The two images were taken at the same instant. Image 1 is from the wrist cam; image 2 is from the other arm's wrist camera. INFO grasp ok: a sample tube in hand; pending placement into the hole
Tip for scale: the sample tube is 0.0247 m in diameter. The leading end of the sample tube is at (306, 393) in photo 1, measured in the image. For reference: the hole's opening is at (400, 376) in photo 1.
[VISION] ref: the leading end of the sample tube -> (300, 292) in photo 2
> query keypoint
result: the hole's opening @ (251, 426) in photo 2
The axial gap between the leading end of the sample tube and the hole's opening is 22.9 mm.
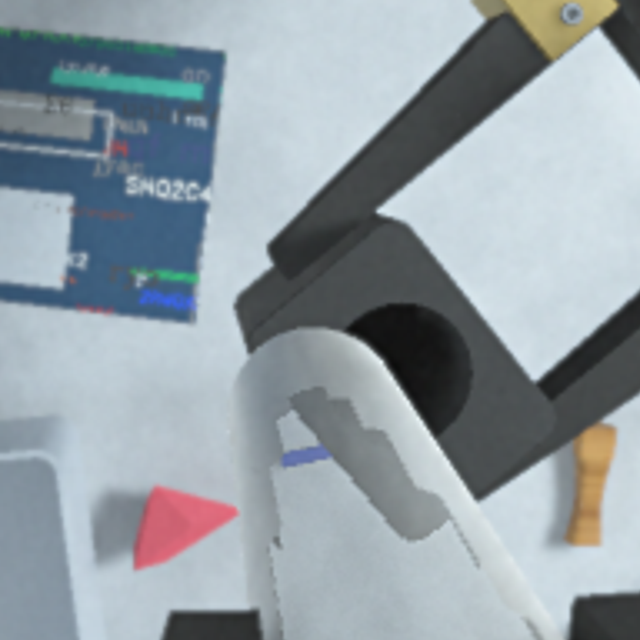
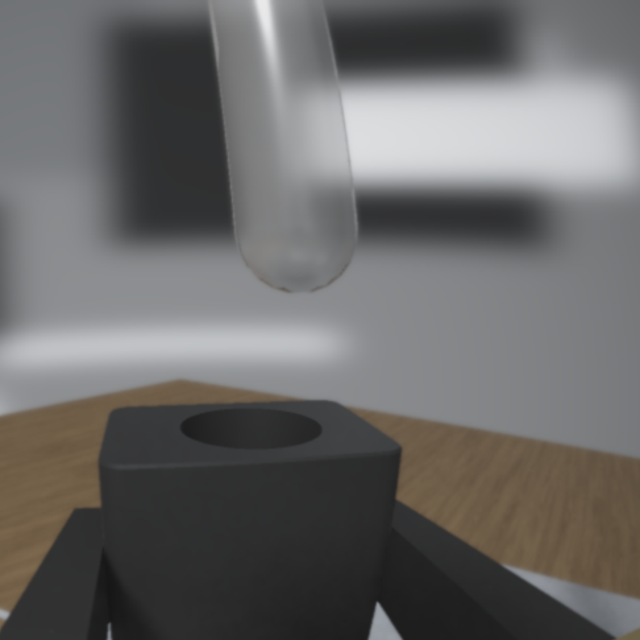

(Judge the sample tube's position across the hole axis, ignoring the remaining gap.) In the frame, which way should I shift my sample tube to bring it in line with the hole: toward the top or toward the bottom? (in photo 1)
bottom
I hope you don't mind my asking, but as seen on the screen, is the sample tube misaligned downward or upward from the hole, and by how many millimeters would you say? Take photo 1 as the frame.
Upward, 1 mm
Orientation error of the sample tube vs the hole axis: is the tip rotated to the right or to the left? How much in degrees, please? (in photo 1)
0 deg
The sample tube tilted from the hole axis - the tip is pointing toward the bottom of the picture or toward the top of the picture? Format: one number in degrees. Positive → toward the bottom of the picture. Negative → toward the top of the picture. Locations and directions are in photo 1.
-3
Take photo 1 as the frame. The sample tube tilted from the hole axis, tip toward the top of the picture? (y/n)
Yes
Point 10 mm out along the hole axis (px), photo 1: (410, 386)
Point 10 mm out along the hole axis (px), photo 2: (251, 370)
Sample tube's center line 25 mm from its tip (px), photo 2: (290, 169)
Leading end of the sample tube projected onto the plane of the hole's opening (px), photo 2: (298, 405)
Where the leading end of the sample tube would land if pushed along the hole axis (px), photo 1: (293, 368)
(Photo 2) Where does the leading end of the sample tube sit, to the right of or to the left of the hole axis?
Right
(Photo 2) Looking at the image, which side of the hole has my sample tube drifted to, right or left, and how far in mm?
Right, 9 mm
